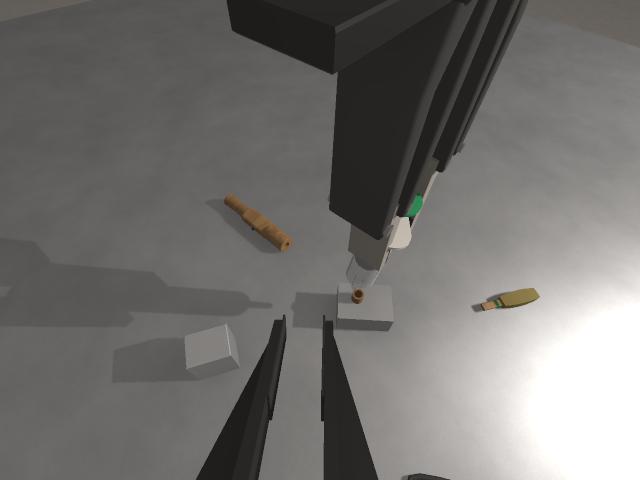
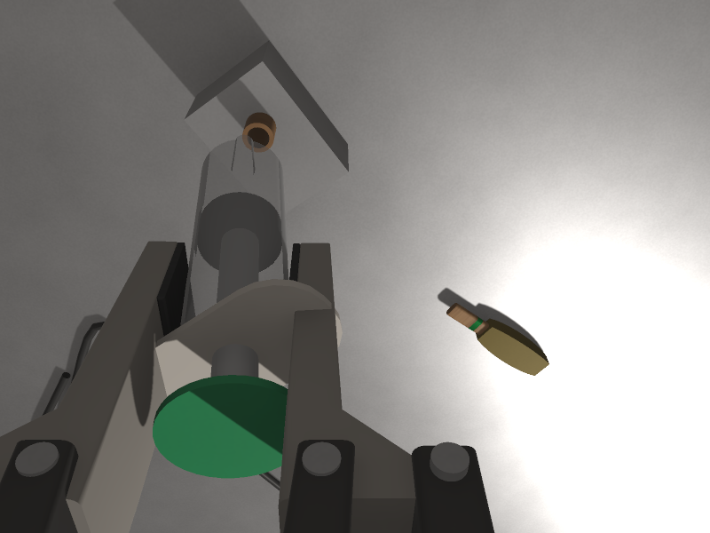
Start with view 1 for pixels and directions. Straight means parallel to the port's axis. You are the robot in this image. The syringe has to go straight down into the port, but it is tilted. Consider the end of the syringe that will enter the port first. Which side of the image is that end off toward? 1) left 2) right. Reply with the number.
1
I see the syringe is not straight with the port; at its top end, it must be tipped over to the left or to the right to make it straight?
It must be tipped to the left.
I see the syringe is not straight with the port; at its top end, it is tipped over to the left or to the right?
It is tipped to the right.
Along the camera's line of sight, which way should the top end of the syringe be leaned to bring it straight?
Toward the camera
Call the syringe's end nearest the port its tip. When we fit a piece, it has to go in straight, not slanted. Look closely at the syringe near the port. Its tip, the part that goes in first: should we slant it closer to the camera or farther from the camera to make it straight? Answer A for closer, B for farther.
B
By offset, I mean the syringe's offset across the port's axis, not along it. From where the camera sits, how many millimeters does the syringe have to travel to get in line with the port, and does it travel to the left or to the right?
3.6 mm, to the right
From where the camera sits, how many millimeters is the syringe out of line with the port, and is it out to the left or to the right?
3.6 mm, to the left
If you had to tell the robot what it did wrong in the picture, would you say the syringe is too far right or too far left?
I'd say it's too far left.
